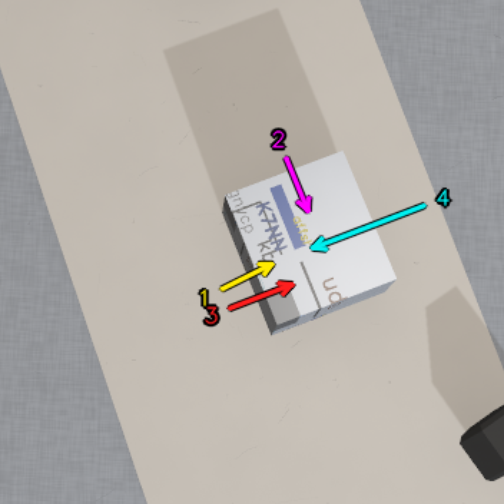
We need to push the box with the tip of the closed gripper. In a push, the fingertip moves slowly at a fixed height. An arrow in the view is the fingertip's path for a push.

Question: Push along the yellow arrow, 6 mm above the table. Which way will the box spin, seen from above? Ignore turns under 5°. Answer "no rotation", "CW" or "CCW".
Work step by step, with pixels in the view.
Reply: The push goes from [222, 288] to [272, 264].
In the view, it goes mostly right.
The center of mass is at [306, 244]. Projected to the push's height, it's at [303, 250].
The push's line passes through the center of mass.
Pushing right, through the center of mass, slides it with almost no turn.
Answer: no rotation
